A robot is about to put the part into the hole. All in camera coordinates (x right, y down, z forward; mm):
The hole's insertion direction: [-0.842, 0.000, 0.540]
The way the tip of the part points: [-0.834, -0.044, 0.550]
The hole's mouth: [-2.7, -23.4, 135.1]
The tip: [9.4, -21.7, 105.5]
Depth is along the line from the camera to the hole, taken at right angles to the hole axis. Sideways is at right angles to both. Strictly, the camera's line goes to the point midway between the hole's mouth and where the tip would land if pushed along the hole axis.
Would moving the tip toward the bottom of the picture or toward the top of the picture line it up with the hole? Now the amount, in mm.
2.3 mm down
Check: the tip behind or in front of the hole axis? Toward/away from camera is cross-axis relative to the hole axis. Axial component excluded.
in front
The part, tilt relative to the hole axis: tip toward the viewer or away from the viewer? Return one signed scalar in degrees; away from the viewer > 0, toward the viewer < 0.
1
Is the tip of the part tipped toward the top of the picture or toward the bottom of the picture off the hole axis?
up
